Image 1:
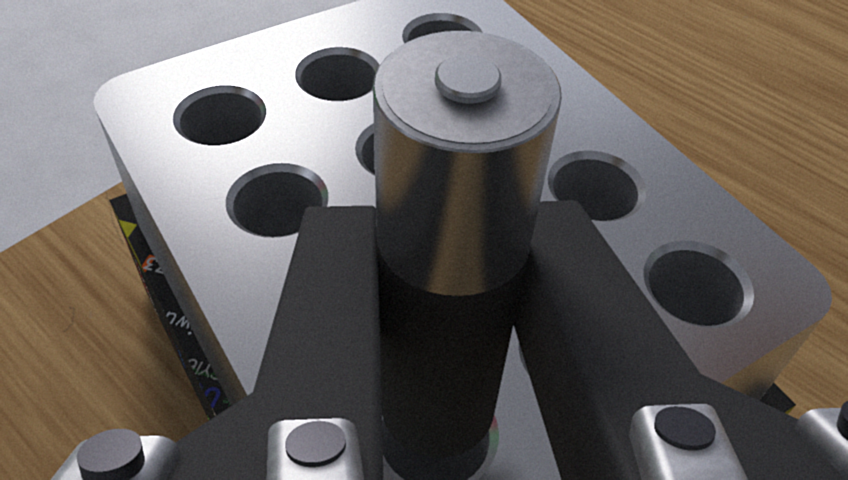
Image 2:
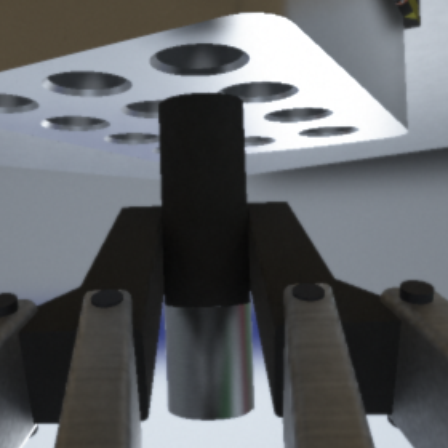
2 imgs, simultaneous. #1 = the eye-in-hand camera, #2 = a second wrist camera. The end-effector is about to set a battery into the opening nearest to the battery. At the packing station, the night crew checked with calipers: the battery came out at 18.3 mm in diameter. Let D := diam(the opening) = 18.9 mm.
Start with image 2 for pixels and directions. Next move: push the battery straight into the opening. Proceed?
Yes. It's lined up and straight, so guide it straight in.
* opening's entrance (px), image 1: (435, 431)
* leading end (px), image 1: (437, 405)
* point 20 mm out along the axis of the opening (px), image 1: (441, 371)
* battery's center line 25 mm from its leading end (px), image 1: (445, 317)
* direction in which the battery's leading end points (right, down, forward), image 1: [-0.03, 0.64, 0.77]
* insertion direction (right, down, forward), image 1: [-0.04, 0.64, 0.77]
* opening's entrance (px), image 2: (199, 61)
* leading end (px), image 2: (200, 102)
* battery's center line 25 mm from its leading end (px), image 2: (204, 218)
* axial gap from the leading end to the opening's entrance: 9 mm
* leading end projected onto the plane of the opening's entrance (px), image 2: (199, 61)
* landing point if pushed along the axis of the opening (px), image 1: (435, 430)
